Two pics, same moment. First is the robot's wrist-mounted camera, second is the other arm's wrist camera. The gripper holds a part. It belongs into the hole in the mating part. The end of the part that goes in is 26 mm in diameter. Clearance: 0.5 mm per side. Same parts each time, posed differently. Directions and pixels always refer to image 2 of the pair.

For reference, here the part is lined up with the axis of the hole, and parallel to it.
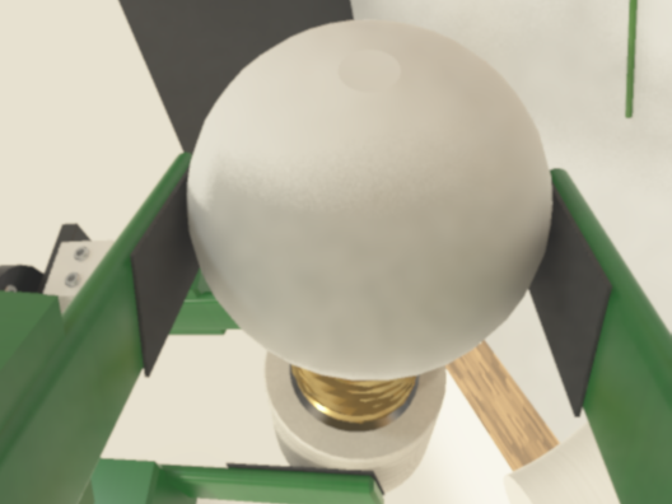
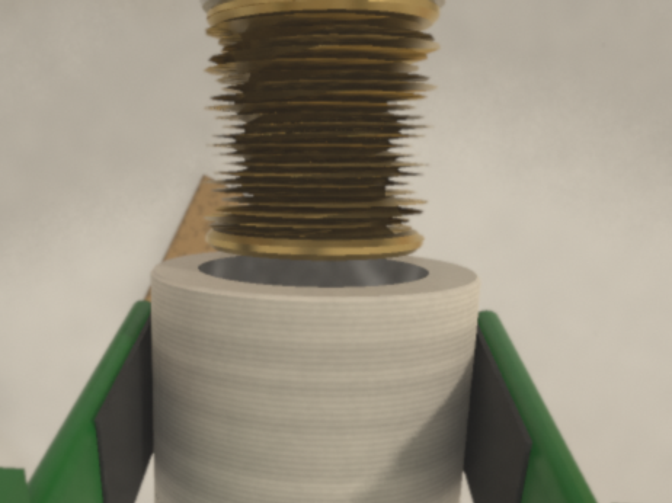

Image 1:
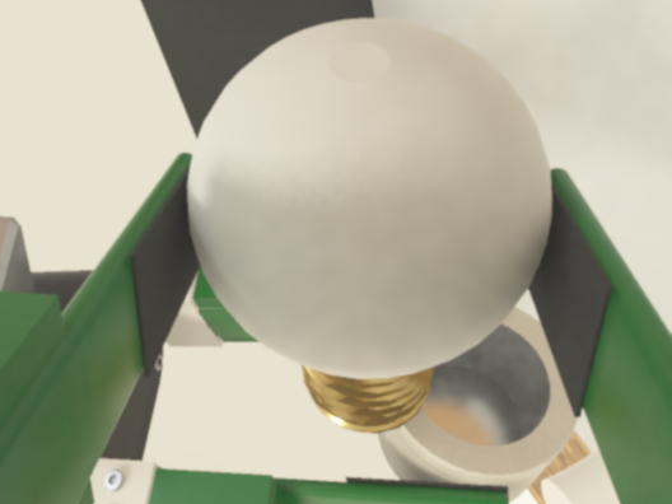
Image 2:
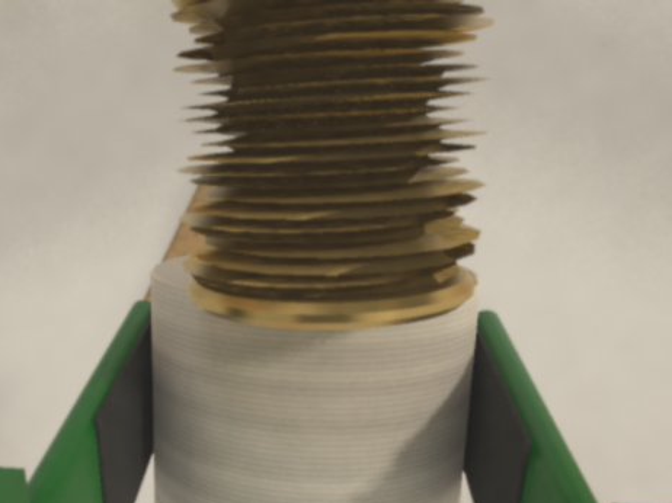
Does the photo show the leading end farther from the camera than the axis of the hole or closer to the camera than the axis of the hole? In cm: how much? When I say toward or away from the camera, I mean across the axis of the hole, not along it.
2.2 cm closer
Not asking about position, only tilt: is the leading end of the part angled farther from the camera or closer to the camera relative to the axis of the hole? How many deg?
3 degrees farther
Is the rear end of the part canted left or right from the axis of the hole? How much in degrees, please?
2 degrees left
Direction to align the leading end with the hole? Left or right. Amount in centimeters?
0.2 cm left
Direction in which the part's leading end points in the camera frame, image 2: [0.05, 0.96, 0.29]

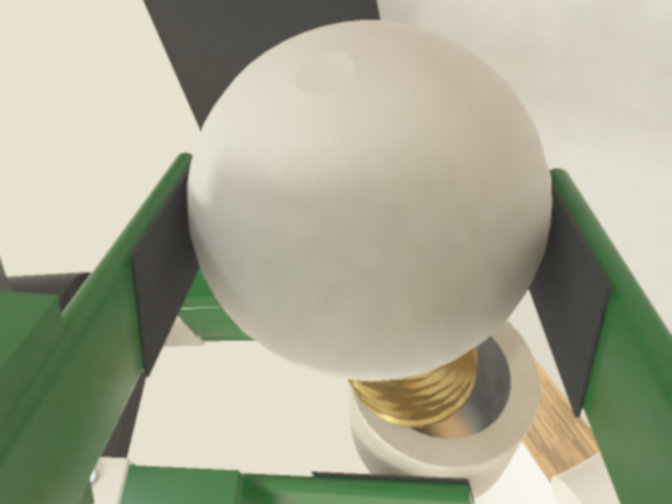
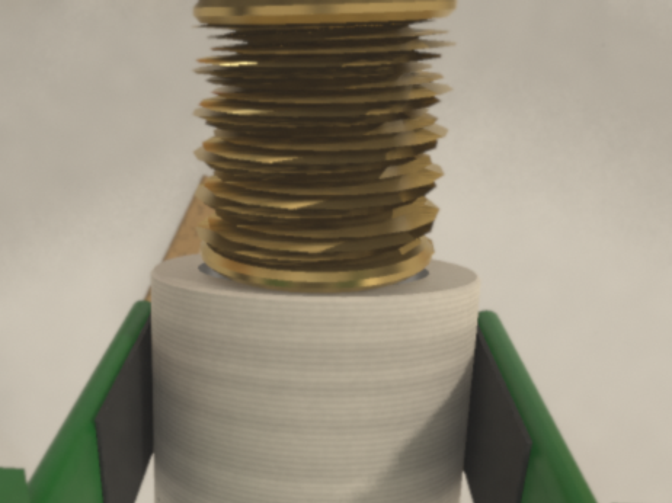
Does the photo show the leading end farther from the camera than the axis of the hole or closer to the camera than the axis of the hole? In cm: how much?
0.6 cm closer
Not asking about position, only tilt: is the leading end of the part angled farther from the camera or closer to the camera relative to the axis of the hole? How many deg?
10 degrees farther
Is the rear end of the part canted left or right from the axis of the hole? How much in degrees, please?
0 degrees
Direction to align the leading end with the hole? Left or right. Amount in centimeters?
0.0 cm
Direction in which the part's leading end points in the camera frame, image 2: [0.03, 0.91, 0.41]
